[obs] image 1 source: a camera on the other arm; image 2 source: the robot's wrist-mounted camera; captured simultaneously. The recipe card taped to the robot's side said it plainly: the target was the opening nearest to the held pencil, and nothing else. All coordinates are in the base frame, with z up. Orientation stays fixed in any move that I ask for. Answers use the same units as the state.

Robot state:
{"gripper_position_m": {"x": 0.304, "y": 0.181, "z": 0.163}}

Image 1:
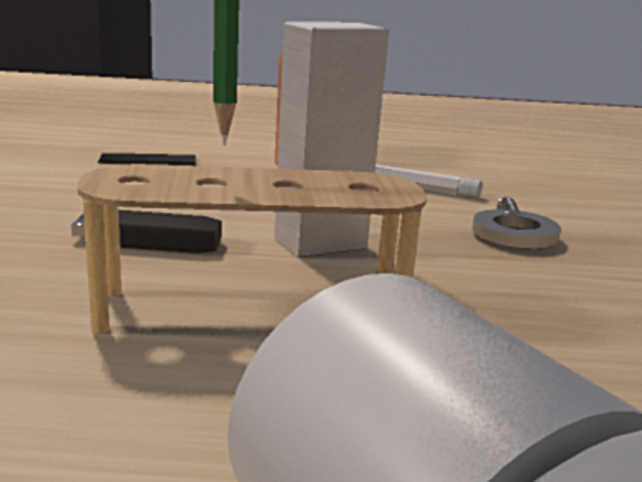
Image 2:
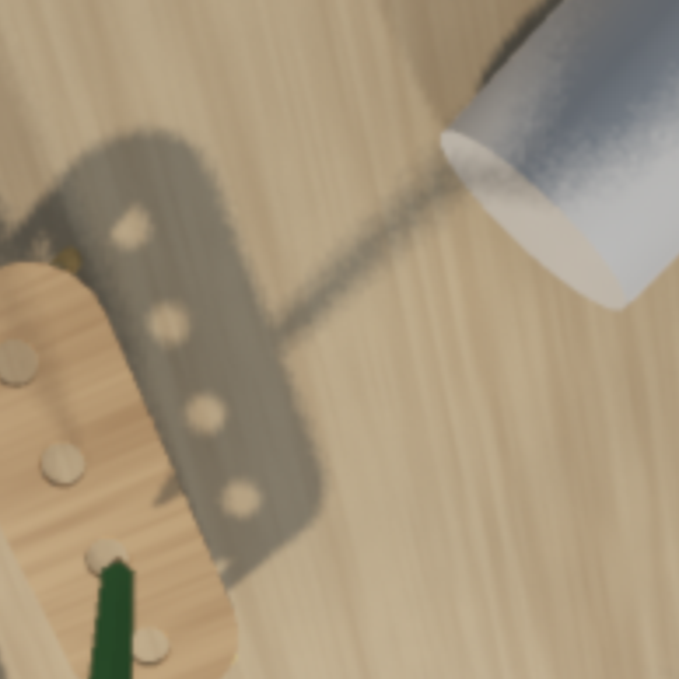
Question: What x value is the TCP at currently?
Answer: 0.304

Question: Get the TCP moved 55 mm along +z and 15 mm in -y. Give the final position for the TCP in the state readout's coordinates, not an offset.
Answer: {"x": 0.304, "y": 0.166, "z": 0.218}
